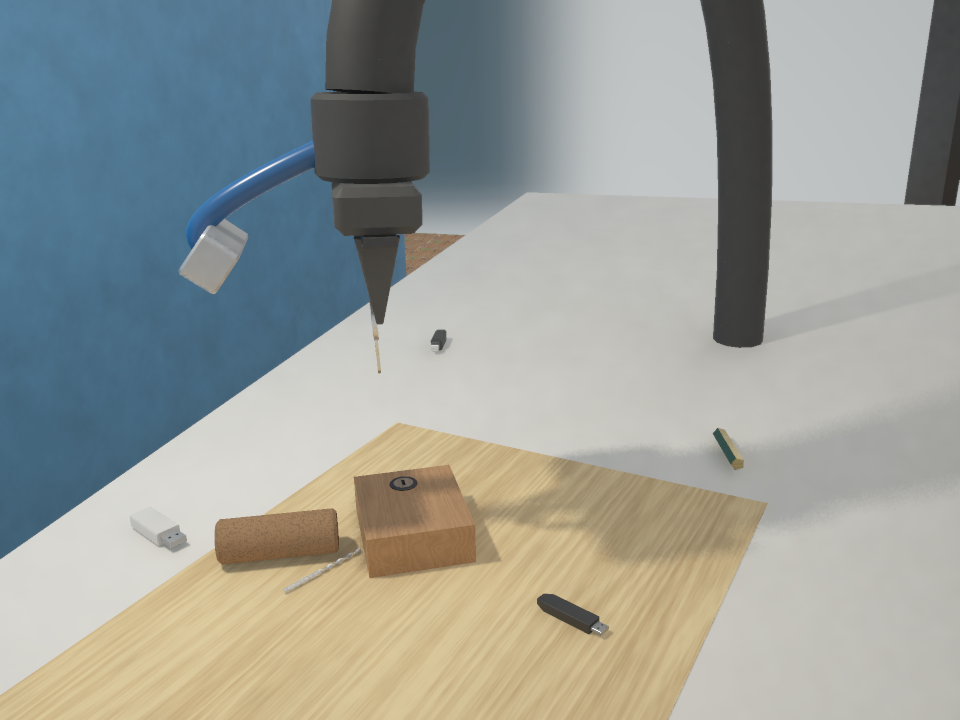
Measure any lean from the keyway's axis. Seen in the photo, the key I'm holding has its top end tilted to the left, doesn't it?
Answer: Yes
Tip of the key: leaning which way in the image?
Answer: Right
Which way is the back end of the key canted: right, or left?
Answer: It's canted left.
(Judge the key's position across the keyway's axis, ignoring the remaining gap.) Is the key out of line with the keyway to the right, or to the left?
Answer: left
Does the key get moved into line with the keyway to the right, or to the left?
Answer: right
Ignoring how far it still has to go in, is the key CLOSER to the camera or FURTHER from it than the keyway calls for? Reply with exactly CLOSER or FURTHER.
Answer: CLOSER
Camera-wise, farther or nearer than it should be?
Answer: Nearer
